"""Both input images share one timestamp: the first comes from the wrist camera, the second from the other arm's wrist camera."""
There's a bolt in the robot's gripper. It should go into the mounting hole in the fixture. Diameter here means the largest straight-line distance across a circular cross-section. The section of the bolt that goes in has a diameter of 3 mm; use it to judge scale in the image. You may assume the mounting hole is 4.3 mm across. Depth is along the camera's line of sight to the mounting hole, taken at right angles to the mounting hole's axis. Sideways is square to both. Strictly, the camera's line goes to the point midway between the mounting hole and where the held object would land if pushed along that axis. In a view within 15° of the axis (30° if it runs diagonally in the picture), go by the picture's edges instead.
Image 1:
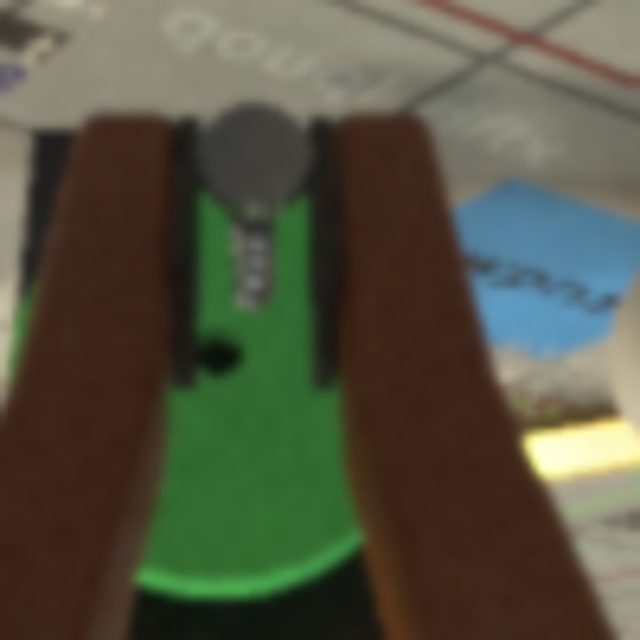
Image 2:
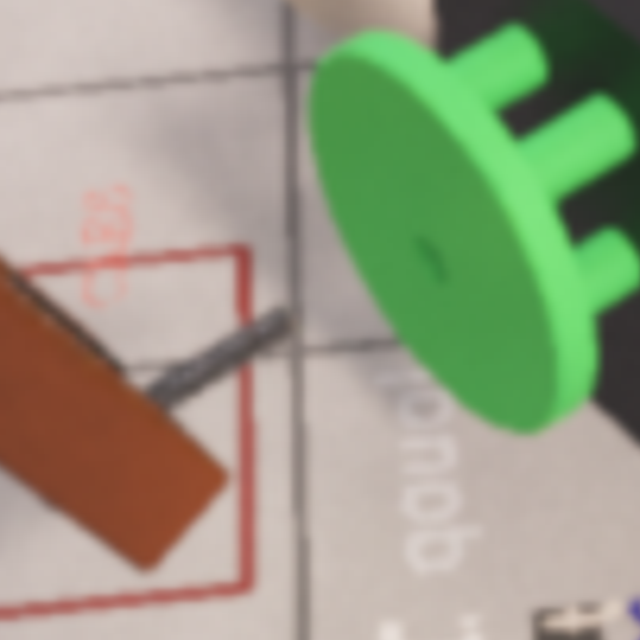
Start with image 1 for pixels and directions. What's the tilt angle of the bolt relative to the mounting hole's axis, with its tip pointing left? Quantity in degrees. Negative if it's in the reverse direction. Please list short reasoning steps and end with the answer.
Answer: Tip at (253,292)
20 mm back along its center line: (254,172)
If it were straight, that would be at (254,172)
The difference has a component of 0.0 px right
At about 15.93 px/mm, that's 0.0 / 15.93 = 0.0 mm
Its back end leans asin(0.0 / 20) = 0° that way
=> 0
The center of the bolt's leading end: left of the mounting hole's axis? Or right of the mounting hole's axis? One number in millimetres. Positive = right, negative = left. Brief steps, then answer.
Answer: Tip at (253,292), mounting hole at (218,350)
Gap along the axis ≈ 11.6 mm
Pushed straight in, it lands at (253,347)
Its miss has a component of 34.3 px right
Scale that way ≈ 12.82 px/mm
Offset = 34.3 / 12.82 = 2.7 mm
=> 2.7
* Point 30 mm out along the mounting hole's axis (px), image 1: (212,186)
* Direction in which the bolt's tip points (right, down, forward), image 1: [0.00, 0.45, 0.89]
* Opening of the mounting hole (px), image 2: (430,261)
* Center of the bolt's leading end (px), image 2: (289,319)
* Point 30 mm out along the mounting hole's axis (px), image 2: (106,459)
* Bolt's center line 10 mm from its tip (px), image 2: (181,384)
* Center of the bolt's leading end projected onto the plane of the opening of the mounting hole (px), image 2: (410,245)
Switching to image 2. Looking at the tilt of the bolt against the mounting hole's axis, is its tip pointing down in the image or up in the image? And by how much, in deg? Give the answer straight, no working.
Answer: 0 deg
